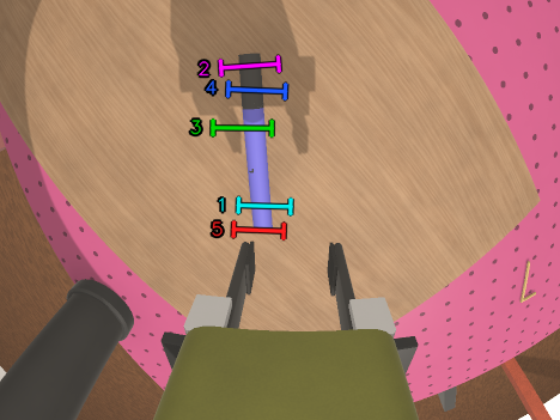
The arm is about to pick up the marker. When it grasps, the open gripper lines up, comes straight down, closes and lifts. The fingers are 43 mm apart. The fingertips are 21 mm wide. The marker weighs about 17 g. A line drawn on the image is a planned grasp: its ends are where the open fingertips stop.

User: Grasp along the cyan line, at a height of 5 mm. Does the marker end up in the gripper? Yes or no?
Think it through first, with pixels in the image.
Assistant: Open fingertips: (238, 205) and (290, 206)
Way in: clear.
The fingers overlap it by 11 mm from their tips.
Width at the pads: 17 mm
Once gripped, the pads press on it head-on.
Weight: about 17 g
Center of mass: (256, 146), 51 mm horizontally from the middle of where it's gripped
The pads can hold that.
Answer: Yes
